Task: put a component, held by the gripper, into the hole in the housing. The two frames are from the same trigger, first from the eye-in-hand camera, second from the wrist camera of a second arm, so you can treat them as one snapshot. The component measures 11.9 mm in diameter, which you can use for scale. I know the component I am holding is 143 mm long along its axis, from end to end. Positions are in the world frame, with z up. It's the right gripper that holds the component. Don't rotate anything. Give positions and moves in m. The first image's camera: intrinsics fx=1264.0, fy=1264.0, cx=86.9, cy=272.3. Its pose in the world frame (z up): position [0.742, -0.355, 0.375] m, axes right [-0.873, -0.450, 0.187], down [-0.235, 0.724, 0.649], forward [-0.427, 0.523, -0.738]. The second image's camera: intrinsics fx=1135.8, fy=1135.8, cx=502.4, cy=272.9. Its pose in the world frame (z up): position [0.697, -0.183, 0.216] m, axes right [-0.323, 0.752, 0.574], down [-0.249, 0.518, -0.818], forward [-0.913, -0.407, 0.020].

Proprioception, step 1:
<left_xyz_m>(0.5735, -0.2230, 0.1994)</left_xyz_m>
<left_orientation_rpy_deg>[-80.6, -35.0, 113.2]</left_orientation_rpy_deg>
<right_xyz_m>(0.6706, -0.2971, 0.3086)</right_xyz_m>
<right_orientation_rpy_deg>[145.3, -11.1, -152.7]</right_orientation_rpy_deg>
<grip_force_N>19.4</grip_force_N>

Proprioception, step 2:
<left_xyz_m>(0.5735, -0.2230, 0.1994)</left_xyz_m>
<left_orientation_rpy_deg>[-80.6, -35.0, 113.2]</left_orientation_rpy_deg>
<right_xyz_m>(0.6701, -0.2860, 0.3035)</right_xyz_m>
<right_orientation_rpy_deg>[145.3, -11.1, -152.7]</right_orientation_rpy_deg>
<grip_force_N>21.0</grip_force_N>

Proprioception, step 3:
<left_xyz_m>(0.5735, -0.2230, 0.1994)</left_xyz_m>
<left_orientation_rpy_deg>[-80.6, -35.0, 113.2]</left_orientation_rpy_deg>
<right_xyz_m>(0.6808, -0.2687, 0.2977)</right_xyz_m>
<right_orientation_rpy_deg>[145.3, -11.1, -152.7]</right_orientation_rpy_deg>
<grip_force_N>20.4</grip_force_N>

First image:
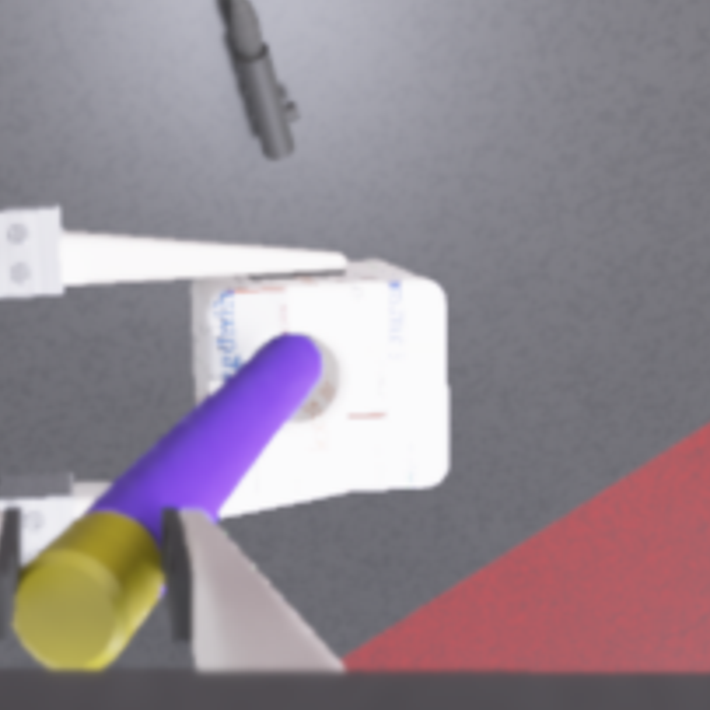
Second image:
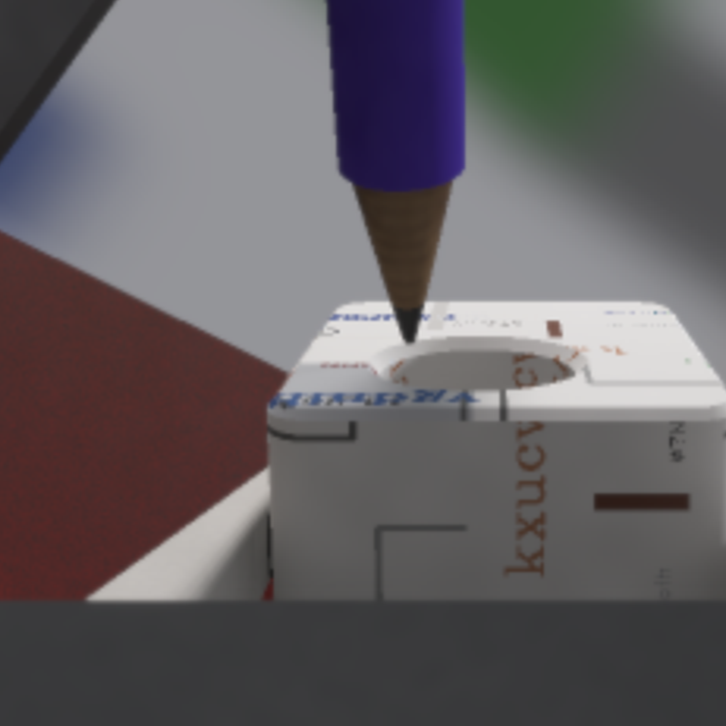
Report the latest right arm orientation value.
[145.3, -11.1, -152.7]

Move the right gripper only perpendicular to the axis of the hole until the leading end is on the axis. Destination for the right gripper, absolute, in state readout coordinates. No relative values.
(0.6806, -0.2622, 0.3013)

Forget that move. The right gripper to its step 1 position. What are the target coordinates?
(0.6706, -0.2971, 0.3086)
